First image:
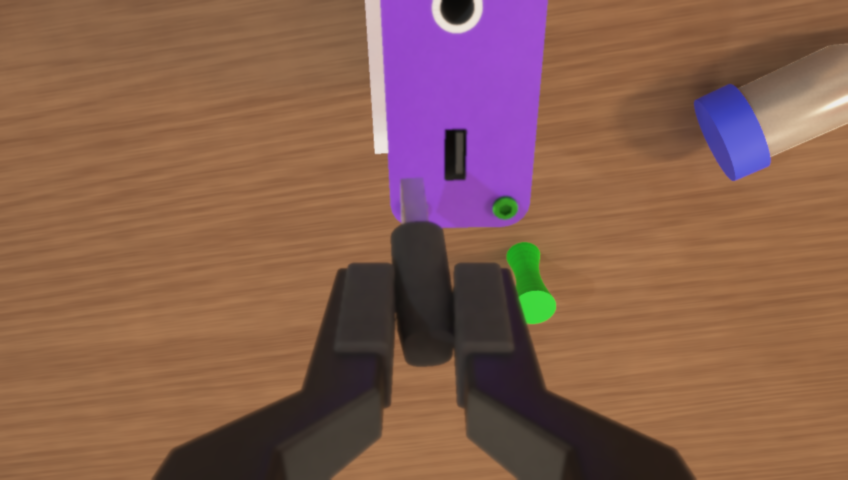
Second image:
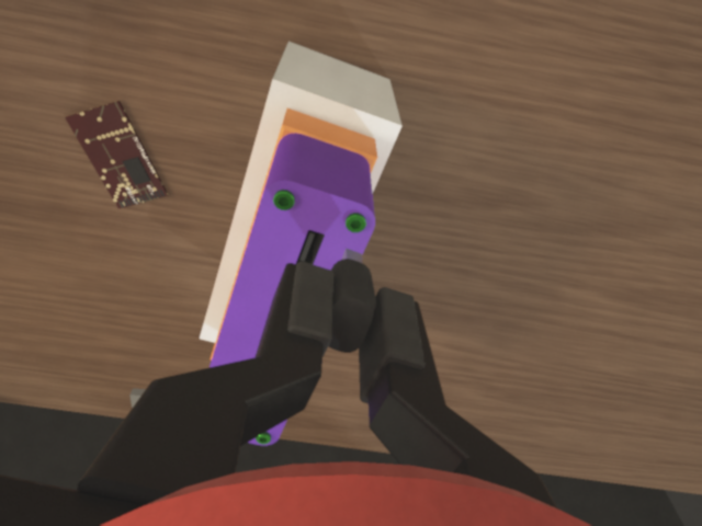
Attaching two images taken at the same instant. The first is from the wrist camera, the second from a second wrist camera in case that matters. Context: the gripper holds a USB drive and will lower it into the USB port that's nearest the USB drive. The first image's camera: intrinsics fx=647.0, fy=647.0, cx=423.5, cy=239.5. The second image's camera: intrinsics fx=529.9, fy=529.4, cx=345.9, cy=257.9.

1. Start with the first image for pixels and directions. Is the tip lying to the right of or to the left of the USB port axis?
Left
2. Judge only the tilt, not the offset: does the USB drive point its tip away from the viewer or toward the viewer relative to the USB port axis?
Toward
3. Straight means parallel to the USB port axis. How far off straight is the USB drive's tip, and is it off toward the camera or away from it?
16.1°, toward the camera
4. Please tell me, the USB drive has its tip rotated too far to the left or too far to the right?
Too far to the left.
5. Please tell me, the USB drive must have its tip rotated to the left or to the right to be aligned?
To the right.
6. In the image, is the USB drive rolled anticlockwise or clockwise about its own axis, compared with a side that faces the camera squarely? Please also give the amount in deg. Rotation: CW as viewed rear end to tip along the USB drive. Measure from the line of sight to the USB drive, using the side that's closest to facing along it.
Clockwise, 4.4 deg
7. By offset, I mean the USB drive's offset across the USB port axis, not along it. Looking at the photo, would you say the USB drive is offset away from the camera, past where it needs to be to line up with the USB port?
Yes
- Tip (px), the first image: (411, 198)
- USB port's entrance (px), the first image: (455, 155)
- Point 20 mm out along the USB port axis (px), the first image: (459, 203)
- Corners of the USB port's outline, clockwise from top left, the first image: (444, 128), (467, 128), (466, 180), (444, 180)
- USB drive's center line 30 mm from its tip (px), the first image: (426, 324)
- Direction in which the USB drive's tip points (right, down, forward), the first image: [-0.10, -0.77, 0.64]
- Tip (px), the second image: (345, 271)
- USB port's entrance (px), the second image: (309, 249)
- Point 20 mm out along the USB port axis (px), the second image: (305, 293)
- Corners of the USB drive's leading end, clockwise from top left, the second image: (345, 247), (362, 253), (345, 294), (329, 288)
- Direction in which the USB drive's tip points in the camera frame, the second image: [-0.01, -0.29, 0.96]
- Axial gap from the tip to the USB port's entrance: 11 mm
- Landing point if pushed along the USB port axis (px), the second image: (345, 248)
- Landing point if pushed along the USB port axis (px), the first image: (412, 171)
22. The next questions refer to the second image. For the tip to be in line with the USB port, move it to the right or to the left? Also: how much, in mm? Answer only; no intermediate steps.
Left, 10 mm
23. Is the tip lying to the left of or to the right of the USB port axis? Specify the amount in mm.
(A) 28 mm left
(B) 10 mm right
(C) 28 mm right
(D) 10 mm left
B
